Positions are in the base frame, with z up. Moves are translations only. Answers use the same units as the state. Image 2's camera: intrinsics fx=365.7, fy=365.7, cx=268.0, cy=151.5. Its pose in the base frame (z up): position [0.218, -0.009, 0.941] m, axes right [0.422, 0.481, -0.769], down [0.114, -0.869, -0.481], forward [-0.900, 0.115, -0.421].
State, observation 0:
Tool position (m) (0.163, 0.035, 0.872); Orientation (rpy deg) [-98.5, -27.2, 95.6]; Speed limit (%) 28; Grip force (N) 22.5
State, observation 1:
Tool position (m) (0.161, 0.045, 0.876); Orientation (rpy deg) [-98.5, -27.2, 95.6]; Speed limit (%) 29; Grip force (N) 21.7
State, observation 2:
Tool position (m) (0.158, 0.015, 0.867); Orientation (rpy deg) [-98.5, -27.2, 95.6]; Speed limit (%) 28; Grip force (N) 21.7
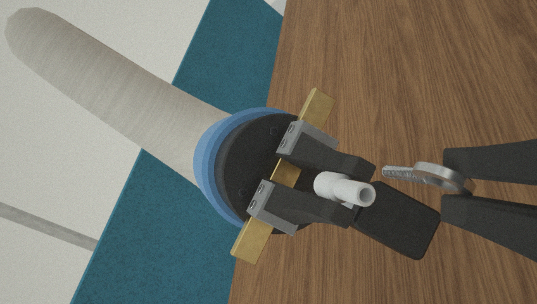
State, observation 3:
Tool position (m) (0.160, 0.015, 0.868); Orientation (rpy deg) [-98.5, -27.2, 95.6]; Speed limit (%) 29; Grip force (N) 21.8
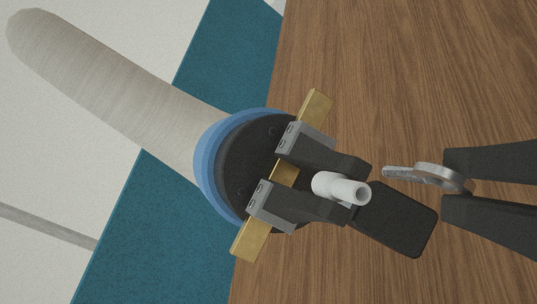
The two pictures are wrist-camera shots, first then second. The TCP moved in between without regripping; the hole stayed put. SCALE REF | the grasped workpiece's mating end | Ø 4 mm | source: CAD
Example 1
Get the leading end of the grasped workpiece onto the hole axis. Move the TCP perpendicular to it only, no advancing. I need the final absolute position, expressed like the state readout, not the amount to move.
(0.160, 0.006, 0.870)
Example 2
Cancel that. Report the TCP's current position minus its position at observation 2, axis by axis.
(0.002, 0.000, 0.001)
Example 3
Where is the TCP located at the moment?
(0.160, 0.015, 0.868)
